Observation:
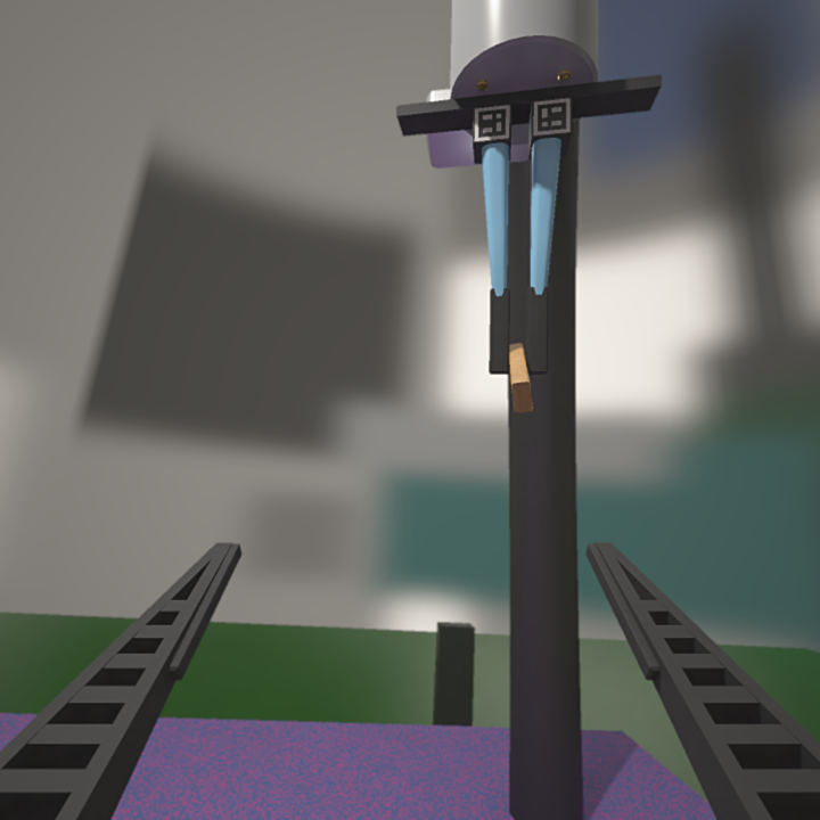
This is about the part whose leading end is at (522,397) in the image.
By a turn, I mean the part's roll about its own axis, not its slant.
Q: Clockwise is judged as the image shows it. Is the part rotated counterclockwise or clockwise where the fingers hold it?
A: counterclockwise
